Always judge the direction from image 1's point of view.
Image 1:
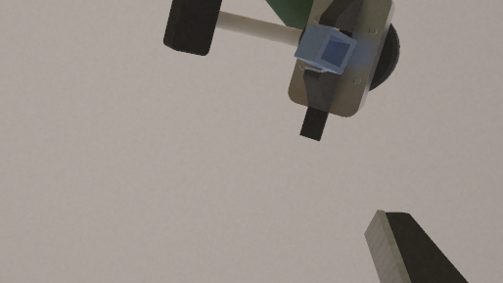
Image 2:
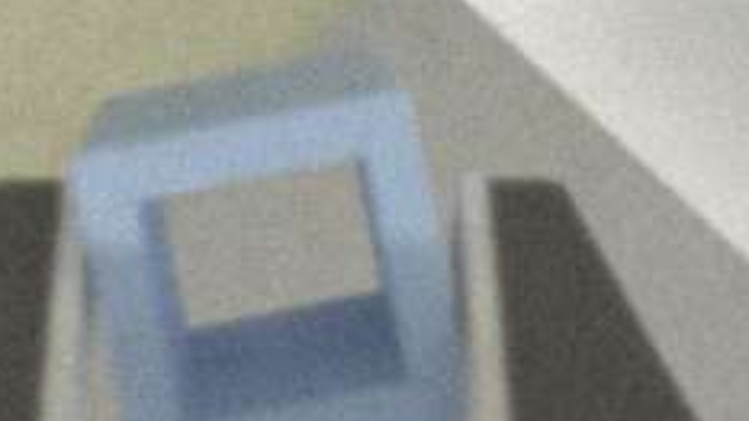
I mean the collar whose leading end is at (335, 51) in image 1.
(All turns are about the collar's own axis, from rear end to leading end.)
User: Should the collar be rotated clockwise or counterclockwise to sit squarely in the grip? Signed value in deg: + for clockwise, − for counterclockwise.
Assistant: -11
